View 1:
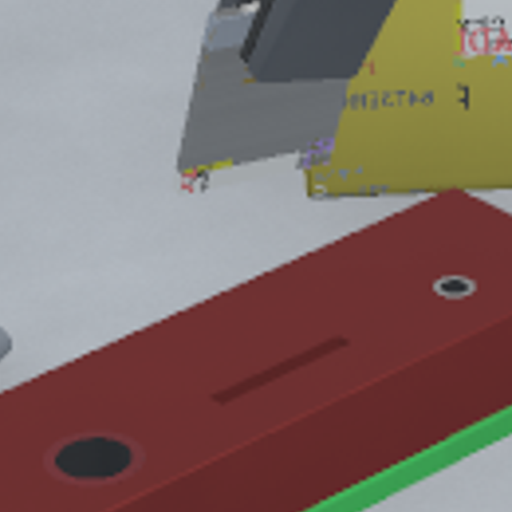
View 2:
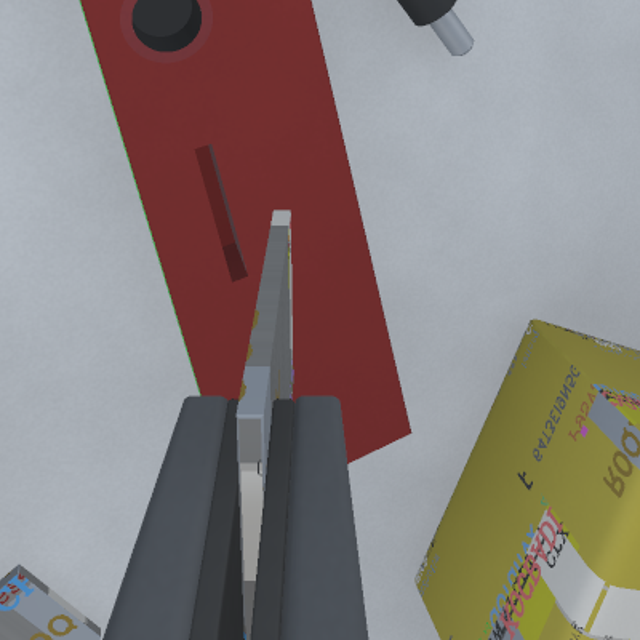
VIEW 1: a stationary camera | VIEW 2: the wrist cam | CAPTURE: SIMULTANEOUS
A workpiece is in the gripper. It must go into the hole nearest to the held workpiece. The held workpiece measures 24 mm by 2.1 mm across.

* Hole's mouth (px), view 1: [280, 369]
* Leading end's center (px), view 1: [250, 175]
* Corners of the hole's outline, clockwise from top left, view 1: [208, 397], [338, 335], [351, 342], [221, 404]
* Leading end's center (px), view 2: [283, 297]
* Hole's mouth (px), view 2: [222, 214]
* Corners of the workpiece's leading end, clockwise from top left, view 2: [273, 209], [290, 209], [293, 380], [277, 380]
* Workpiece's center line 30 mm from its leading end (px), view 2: [256, 520]
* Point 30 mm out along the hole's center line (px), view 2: [259, 314]
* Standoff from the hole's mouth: 30.4 mm
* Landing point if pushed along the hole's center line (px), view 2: [240, 201]
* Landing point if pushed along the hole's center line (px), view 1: [258, 363]
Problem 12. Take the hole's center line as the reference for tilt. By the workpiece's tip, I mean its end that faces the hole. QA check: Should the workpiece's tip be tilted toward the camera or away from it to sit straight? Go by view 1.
The tip should be tilted 15° toward the camera.
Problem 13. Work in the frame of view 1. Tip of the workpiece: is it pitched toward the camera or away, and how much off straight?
Away, 15°
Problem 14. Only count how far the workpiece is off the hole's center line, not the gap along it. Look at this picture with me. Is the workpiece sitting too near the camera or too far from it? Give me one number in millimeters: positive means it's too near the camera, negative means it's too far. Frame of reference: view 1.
-1.9 mm
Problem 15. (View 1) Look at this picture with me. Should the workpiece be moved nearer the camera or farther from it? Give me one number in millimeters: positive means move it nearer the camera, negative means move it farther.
+1.9 mm
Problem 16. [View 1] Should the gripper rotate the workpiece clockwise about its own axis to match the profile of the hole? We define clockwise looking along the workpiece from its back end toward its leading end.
No
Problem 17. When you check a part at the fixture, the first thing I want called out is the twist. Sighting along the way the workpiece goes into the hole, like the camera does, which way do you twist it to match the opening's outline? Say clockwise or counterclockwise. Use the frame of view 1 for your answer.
counterclockwise
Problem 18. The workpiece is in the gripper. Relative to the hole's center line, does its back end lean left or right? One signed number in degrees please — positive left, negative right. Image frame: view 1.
-12
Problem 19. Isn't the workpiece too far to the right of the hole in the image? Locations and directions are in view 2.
Yes
